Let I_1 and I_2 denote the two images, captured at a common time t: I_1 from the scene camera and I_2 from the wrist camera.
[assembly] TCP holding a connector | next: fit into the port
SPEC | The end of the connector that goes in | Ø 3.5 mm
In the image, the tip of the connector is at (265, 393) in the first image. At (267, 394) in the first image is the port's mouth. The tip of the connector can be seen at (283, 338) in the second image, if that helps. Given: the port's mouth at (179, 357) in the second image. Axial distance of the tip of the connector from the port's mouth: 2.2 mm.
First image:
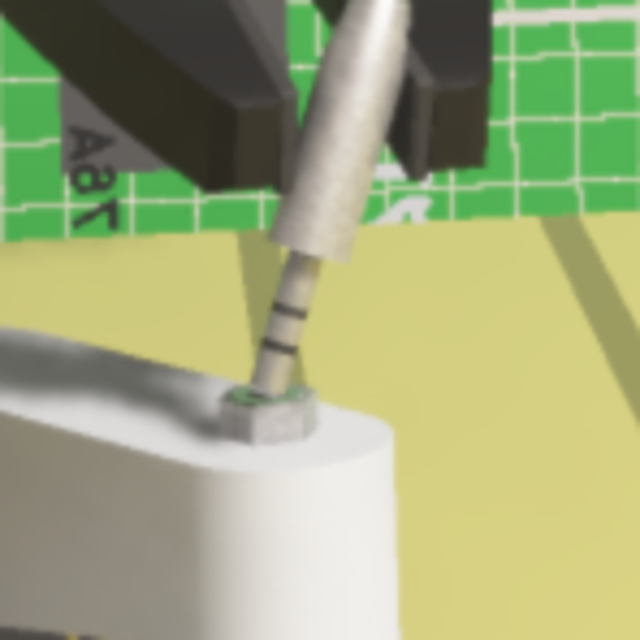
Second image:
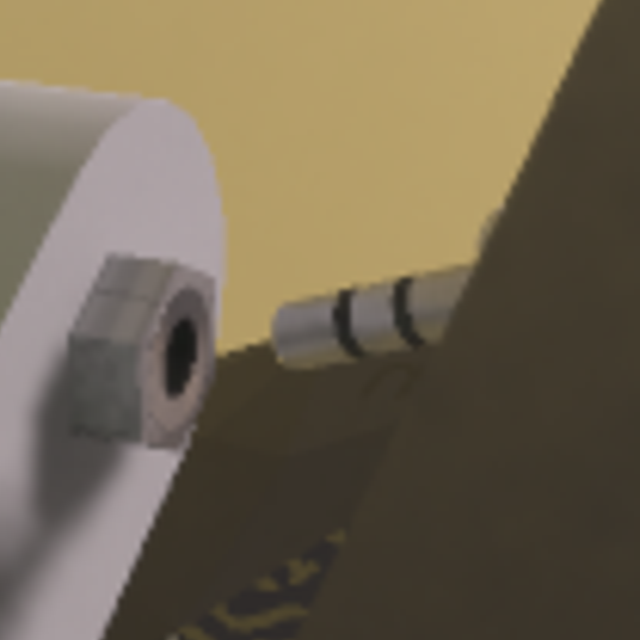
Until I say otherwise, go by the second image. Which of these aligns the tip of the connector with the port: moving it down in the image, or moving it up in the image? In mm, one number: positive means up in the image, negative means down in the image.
-2

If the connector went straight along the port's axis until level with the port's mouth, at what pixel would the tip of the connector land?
(244, 332)

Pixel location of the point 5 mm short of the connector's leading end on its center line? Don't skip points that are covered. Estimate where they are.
(365, 320)

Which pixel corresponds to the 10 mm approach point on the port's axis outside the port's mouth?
(366, 384)

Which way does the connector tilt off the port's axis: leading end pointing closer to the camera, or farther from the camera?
farther

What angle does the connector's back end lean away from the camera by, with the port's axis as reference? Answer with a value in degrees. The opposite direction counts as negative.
-12

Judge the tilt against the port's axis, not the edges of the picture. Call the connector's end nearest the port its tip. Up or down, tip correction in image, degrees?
Up 16°

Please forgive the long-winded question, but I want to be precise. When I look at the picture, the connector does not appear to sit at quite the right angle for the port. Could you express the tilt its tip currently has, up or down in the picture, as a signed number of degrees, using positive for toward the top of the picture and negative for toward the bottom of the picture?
-16°

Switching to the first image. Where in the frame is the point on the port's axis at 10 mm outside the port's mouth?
(264, 292)

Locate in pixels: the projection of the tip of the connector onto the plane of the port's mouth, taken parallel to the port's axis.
(265, 416)

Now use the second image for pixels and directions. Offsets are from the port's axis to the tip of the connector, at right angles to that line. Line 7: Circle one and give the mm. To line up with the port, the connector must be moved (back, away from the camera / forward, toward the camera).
Forward, toward the camera, 8 mm

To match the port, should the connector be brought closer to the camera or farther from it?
Closer

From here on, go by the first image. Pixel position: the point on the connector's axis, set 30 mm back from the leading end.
(355, 88)
